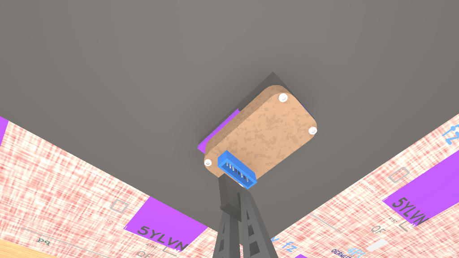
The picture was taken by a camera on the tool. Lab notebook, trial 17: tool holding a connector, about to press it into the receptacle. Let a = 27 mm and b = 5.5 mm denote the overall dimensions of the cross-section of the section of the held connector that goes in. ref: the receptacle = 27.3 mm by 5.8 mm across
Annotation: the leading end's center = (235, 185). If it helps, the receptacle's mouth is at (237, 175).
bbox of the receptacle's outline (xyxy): [221, 161, 253, 187]
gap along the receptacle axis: 9.0 mm
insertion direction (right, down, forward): [-0.04, -0.46, 0.89]
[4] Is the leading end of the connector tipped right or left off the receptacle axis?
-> left
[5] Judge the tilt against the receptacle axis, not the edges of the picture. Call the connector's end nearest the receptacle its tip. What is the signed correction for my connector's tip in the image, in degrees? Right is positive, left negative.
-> 5°
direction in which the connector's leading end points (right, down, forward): [-0.13, -0.48, 0.87]
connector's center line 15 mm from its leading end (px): (238, 203)
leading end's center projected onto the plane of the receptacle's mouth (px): (234, 176)
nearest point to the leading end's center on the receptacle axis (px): (238, 184)
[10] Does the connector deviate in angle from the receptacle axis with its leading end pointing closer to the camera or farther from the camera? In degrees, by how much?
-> 2 degrees closer
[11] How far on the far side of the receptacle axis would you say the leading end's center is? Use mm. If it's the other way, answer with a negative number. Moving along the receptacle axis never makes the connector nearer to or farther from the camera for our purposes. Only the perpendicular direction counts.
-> +0.8
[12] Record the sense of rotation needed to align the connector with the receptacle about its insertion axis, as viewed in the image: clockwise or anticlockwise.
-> anticlockwise
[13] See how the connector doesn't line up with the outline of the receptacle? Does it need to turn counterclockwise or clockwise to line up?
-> counterclockwise
